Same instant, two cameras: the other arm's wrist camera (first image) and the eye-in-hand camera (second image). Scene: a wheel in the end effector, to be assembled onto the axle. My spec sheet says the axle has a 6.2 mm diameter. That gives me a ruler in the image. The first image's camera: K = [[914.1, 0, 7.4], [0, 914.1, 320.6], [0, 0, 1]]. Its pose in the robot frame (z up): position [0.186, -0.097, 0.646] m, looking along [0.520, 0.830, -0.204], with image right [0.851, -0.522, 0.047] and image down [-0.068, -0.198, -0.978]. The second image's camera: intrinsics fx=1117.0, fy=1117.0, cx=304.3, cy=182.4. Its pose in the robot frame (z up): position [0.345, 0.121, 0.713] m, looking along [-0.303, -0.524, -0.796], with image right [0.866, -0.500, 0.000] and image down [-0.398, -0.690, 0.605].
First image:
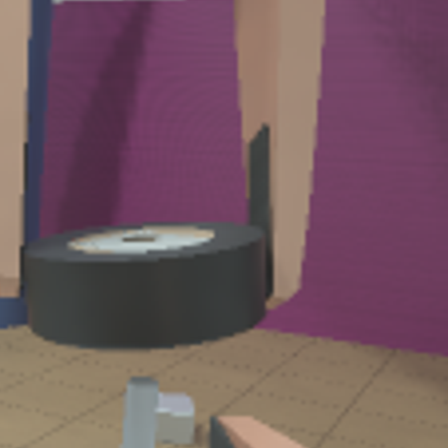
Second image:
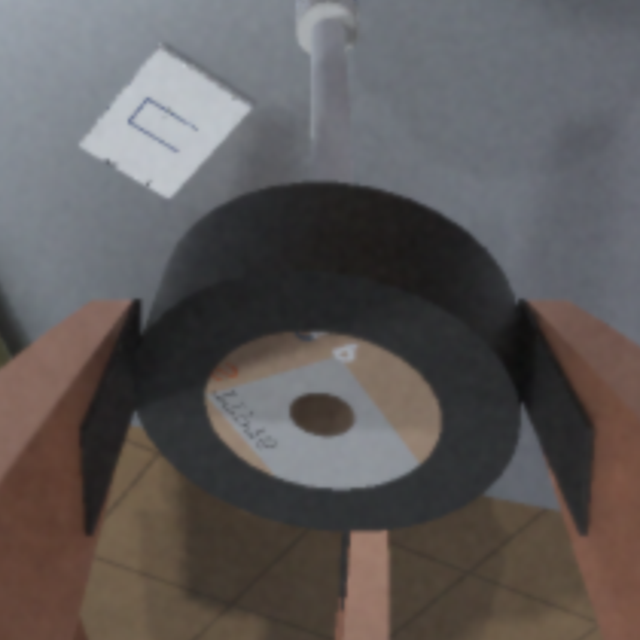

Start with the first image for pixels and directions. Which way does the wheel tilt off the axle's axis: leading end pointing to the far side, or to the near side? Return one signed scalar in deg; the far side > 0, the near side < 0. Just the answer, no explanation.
2.7
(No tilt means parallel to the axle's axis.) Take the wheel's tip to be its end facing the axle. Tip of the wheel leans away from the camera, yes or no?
Yes
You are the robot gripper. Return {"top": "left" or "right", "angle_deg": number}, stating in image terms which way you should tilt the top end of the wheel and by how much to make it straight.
{"top": "right", "angle_deg": 7.4}
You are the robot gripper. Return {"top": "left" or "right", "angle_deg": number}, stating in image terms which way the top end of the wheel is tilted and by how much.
{"top": "left", "angle_deg": 7.4}
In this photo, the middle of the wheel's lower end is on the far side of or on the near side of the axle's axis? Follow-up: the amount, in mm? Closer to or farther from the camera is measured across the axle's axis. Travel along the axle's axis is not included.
far side, 1.9 mm
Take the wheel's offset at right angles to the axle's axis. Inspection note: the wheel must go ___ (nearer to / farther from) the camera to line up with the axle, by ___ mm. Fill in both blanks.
Nearer to, 1.9 mm
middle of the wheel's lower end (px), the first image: (145,319)
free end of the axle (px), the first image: (143,379)
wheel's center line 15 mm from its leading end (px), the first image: (141,242)
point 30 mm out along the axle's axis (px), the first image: (155,223)
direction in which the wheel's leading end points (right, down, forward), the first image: [0.09, 0.97, 0.23]
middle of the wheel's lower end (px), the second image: (337,318)
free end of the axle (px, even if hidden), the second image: (335,269)
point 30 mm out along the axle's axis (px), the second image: (341,446)
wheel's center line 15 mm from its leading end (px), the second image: (322,410)
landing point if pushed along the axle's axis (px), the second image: (335,258)
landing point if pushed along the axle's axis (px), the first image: (141,376)
